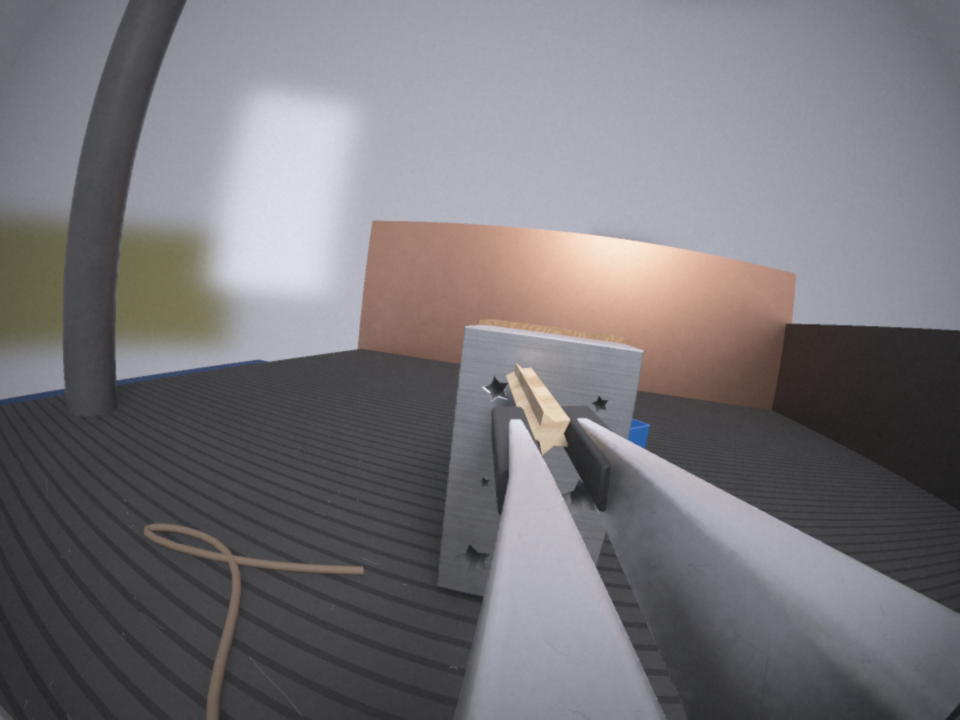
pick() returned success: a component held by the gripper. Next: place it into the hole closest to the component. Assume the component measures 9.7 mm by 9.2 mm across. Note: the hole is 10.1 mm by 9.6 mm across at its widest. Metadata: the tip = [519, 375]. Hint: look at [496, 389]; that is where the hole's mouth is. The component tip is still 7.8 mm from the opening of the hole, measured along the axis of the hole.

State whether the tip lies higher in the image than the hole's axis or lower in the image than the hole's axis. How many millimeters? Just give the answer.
higher, 6.9 mm

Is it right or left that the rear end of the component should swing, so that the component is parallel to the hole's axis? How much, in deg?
left, 11°

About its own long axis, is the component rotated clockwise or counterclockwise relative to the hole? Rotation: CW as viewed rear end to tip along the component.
counterclockwise

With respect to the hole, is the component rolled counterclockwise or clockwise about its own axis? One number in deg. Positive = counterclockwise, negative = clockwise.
7

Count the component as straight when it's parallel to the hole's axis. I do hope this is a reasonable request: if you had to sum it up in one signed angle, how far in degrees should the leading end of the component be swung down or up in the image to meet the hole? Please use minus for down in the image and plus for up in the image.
-3°

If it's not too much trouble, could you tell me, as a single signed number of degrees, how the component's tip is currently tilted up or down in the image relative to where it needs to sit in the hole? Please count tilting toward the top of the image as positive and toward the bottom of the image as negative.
+3°
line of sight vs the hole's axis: 13°
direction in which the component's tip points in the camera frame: [0.00, -0.14, 0.99]
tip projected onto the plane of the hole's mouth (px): [521, 372]
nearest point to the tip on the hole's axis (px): [493, 392]
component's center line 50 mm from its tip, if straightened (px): [501, 402]
